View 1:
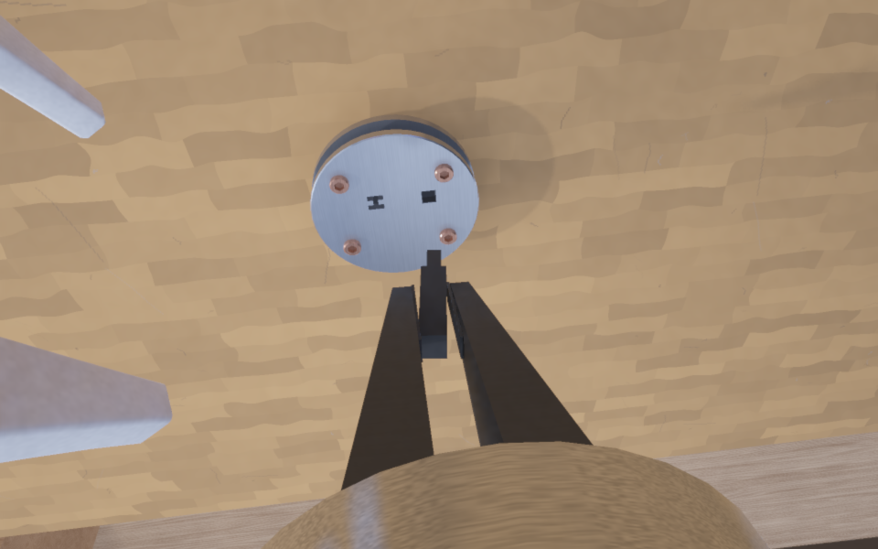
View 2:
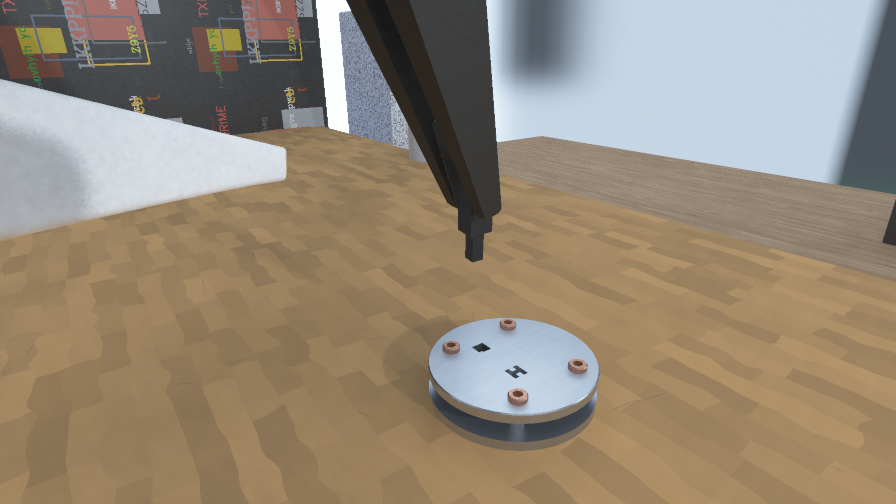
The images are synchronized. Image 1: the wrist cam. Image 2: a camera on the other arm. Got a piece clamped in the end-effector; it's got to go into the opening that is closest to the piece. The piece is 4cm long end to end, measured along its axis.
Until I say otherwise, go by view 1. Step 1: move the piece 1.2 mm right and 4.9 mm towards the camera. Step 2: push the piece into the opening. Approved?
Not yet. That move goes the wrong way. Tilt the piece's back end 6° right and 3° away from the camera, pivoting on its tip. Roll it 3° counterclockwise, as seen from its back end. Shift the piece 1.2 mm right and 4.9 mm away from the camera. Then slide it straight in.

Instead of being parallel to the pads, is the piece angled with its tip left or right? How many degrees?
Right, 6°
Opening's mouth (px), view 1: (428,196)
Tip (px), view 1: (434,255)
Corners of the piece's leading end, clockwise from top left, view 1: (426,249), (441,249), (441,260), (427,260)
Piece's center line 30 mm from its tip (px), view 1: (433,321)
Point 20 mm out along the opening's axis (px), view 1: (434,229)
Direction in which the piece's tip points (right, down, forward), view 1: [0.00, -0.64, 0.77]
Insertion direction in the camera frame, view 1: [-0.10, -0.67, 0.74]
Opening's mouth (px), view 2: (481,347)
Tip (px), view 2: (473,258)
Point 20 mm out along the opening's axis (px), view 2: (481,301)
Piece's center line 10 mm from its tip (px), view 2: (474,232)
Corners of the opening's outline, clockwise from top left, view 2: (472,347), (482,343), (490,348), (480,353)
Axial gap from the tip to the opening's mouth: 39.0 mm
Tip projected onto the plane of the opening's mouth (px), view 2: (473,353)
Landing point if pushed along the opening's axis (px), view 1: (423,186)
